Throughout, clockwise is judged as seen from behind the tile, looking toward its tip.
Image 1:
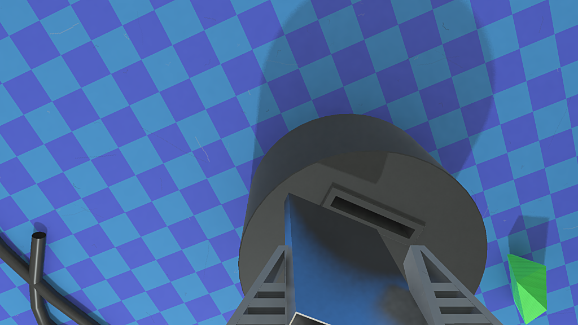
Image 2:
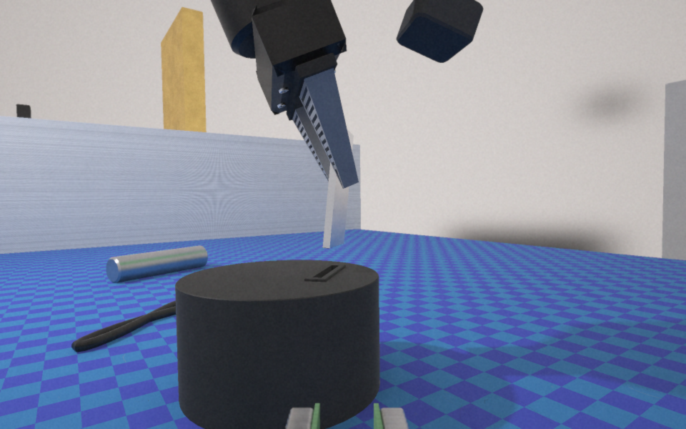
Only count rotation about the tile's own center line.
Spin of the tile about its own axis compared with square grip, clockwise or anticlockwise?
Clockwise
